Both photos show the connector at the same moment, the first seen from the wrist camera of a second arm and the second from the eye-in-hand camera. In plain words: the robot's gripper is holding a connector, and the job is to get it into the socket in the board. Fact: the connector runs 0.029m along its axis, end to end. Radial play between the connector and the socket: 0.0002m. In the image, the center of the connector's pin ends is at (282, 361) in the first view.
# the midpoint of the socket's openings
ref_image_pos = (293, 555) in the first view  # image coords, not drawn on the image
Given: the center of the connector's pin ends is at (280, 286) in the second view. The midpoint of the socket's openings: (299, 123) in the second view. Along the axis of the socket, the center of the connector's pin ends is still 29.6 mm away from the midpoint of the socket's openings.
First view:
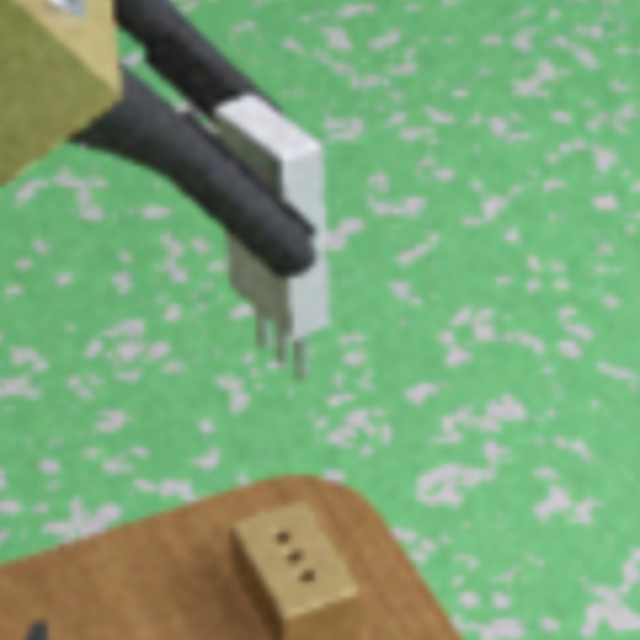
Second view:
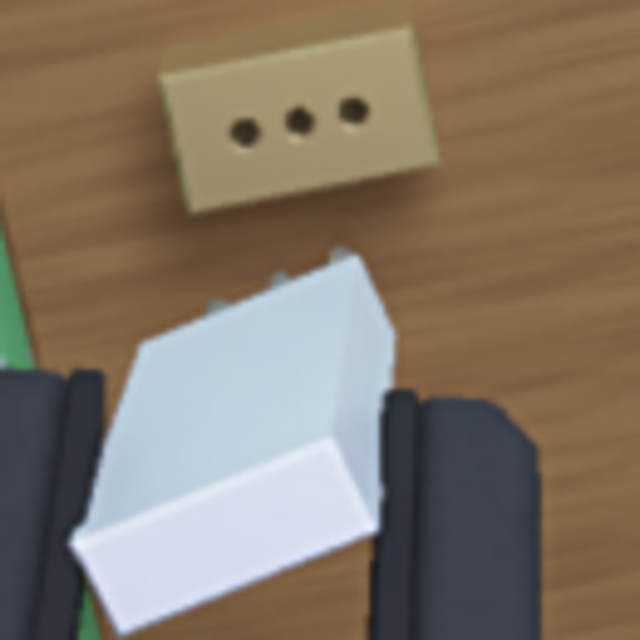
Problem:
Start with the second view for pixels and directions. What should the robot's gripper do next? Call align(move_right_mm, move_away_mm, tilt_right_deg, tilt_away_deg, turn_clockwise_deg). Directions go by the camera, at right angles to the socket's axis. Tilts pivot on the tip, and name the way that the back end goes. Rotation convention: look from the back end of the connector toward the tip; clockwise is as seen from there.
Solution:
align(-0.1, -0.1, 2, -1, 13)
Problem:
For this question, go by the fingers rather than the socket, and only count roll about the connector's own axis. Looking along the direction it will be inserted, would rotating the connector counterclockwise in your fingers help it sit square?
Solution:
No
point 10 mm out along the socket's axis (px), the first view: (290, 493)
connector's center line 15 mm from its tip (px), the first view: (274, 245)
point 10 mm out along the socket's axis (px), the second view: (293, 170)
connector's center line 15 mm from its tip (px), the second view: (254, 400)
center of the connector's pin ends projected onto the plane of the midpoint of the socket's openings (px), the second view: (300, 125)
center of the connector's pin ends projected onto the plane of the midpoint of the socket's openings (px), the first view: (292, 556)
